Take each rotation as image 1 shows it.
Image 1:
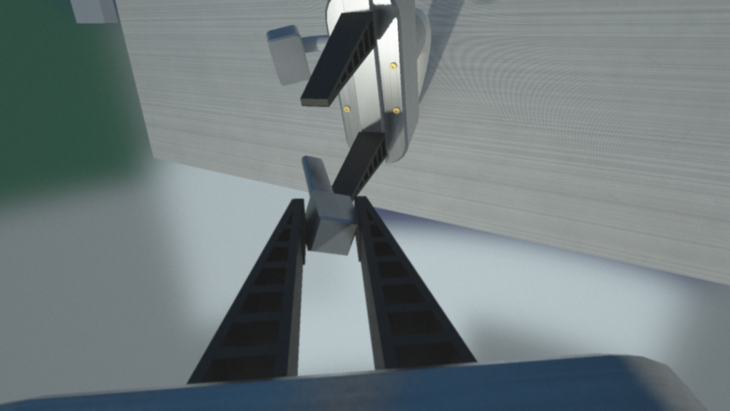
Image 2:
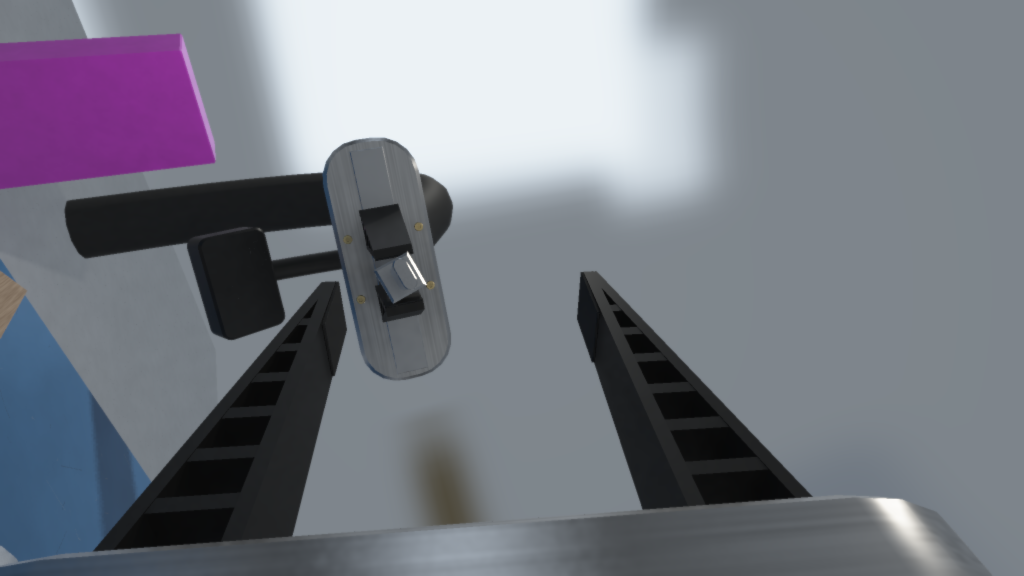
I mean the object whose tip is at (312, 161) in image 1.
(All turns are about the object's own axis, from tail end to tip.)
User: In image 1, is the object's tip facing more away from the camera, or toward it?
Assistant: Away
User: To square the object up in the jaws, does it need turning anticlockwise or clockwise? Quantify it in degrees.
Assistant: Anticlockwise, 18 degrees
